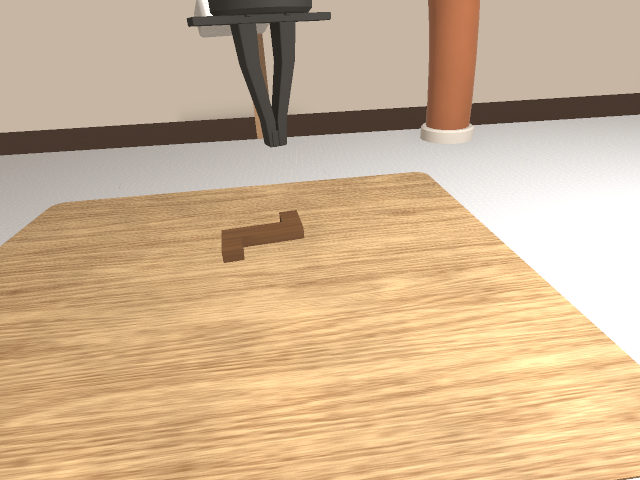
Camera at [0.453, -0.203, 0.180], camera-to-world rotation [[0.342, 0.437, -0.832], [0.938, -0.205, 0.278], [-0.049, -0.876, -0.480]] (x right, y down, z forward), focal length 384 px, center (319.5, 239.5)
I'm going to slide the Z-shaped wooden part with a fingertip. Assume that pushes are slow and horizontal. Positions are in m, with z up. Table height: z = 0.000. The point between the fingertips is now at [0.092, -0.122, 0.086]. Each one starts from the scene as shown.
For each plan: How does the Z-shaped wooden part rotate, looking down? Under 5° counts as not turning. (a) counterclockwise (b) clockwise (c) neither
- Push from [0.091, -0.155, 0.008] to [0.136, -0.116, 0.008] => b
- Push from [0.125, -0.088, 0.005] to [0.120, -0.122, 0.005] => c
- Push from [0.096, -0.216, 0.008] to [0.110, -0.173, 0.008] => c
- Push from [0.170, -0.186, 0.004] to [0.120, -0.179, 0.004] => b
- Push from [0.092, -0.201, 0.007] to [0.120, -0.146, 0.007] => a
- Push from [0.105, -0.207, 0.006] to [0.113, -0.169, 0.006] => c
